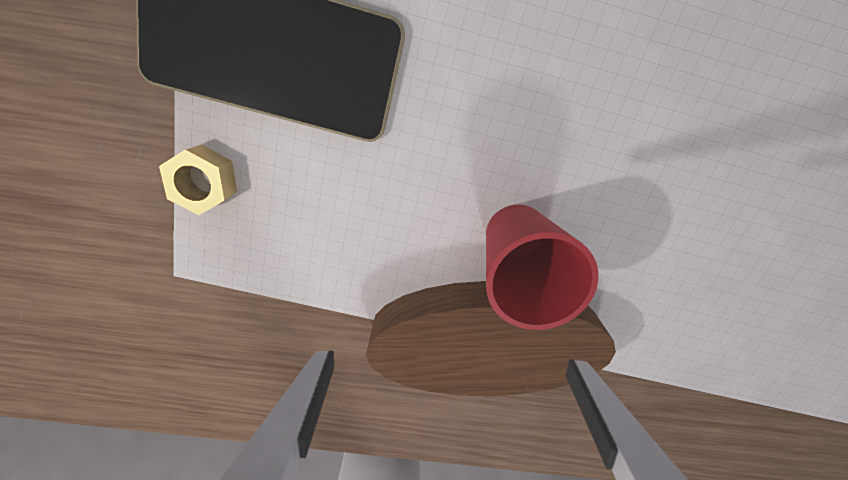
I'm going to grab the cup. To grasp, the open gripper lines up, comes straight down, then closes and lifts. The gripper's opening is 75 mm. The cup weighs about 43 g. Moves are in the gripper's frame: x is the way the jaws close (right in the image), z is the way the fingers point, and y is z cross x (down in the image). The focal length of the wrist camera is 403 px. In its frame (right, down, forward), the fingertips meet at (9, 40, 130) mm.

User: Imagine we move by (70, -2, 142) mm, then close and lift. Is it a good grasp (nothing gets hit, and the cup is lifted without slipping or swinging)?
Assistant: No

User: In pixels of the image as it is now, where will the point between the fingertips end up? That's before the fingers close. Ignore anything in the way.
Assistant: (547, 216)

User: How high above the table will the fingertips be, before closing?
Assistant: 32 mm

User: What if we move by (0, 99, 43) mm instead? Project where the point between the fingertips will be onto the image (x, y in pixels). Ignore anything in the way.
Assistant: (434, 460)
